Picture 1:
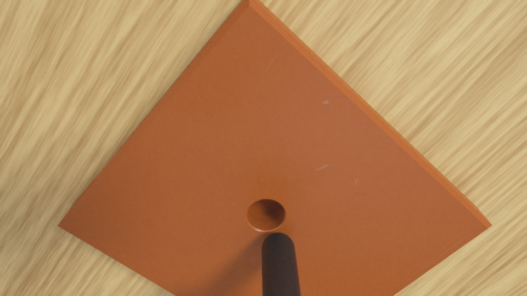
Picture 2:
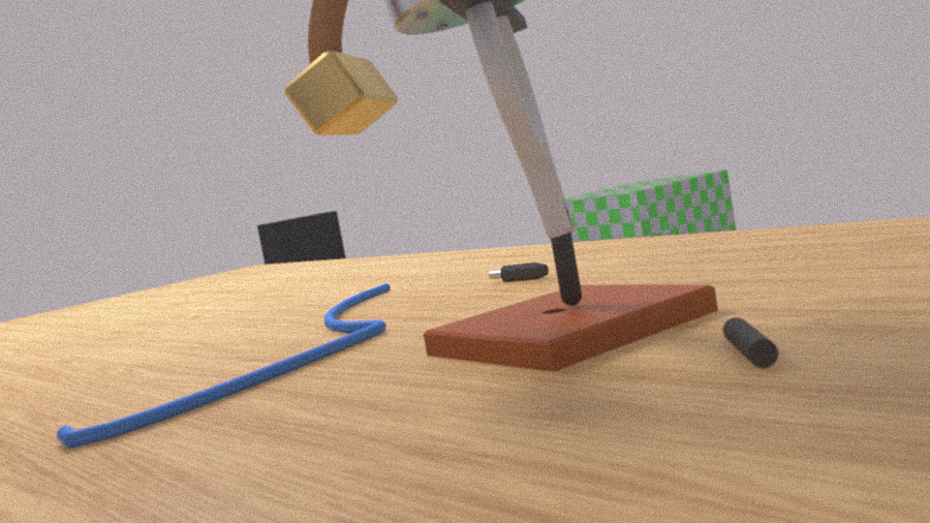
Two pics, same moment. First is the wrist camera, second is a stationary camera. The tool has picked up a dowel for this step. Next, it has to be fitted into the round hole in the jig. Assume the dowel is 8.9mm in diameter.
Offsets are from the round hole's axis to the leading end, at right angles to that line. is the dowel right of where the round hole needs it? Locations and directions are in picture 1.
yes

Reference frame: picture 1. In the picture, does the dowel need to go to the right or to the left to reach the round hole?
It needs to go to the left.

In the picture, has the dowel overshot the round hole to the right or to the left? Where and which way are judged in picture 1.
It has overshot to the right.

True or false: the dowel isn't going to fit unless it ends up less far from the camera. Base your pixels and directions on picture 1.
True

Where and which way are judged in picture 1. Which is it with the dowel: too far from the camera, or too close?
Too far from the camera, 7.5 mm.
